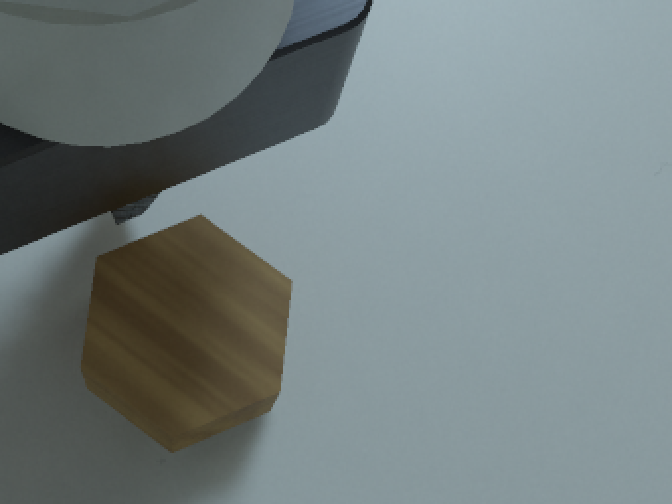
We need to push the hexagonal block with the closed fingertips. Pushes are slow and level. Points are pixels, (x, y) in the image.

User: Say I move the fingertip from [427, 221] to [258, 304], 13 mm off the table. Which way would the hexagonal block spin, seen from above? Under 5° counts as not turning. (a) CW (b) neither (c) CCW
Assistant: b
